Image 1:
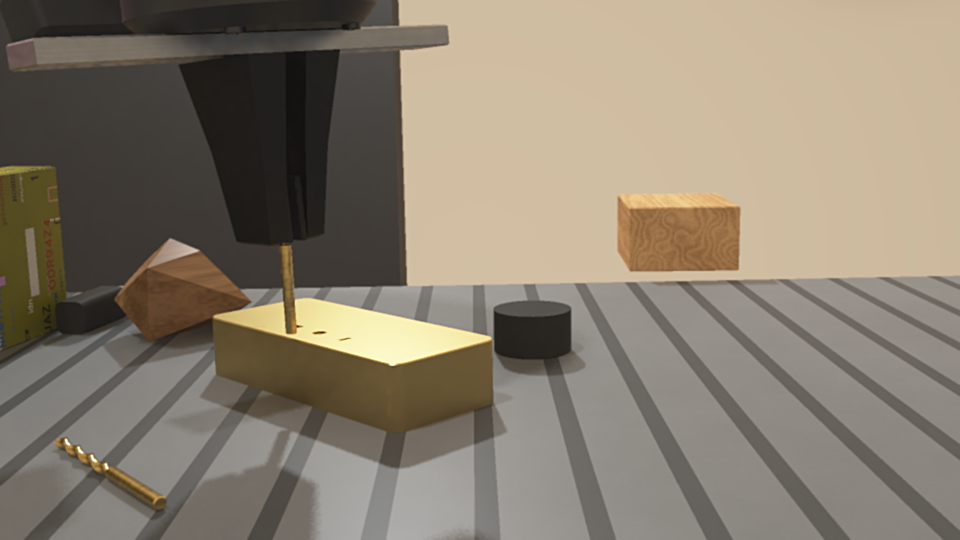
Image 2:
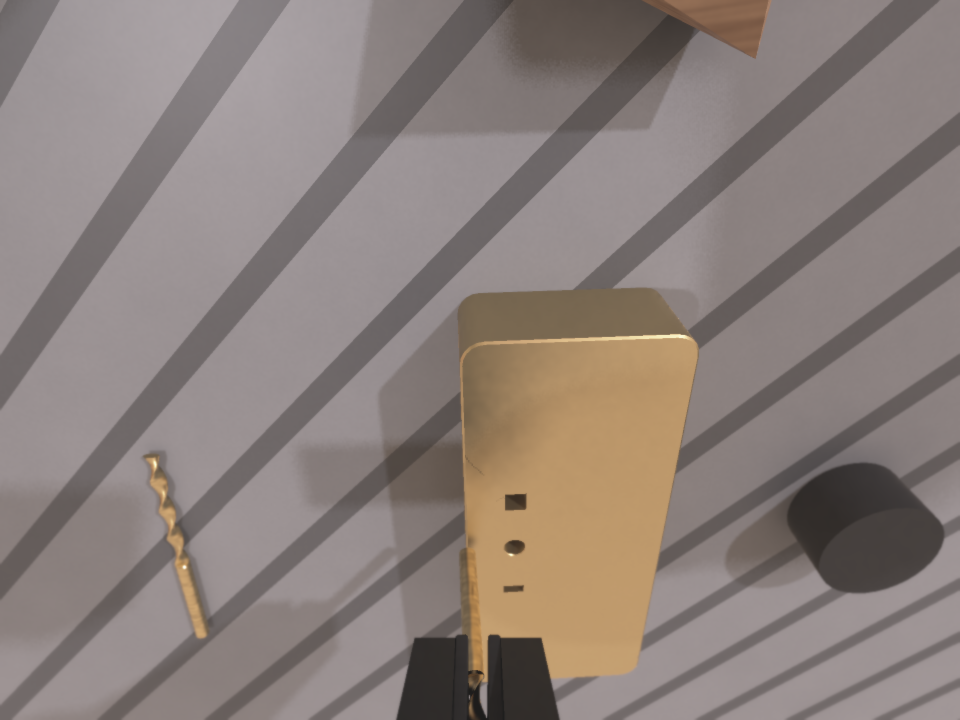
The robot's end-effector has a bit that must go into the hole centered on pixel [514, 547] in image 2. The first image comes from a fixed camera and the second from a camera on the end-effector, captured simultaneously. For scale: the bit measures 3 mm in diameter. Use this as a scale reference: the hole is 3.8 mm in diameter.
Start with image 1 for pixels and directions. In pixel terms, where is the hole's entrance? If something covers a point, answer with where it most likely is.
(319, 332)
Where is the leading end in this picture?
(291, 333)
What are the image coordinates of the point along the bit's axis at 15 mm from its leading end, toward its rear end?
(287, 278)
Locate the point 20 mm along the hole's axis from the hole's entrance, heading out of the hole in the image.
(316, 260)
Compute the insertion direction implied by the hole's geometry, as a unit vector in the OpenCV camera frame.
[0.02, 0.98, 0.17]
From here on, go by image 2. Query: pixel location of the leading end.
(467, 552)
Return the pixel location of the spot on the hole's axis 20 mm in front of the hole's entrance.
(528, 650)
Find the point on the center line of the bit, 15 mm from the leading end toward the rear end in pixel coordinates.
(471, 624)
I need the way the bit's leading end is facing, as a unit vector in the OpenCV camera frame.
[-0.06, -0.46, 0.89]
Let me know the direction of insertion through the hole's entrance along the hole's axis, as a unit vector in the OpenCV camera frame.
[-0.05, -0.50, 0.86]
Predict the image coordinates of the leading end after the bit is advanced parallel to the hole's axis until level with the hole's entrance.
(467, 547)
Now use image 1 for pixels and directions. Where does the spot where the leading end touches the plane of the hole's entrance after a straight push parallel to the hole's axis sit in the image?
(291, 338)
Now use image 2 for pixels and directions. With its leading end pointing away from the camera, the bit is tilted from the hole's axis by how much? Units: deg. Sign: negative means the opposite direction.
3
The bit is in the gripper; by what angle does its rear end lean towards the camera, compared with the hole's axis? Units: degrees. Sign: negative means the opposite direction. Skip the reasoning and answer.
3
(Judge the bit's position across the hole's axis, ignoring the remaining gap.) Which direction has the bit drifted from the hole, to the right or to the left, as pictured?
It has drifted to the left.
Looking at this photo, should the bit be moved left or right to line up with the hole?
It should be moved right.
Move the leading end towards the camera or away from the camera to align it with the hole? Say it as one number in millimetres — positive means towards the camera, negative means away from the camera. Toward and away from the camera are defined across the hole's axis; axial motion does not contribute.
-1.2
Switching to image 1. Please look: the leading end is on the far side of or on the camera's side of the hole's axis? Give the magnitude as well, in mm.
4.5 mm to the camera's side
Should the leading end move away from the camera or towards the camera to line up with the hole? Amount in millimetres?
4.5 mm away
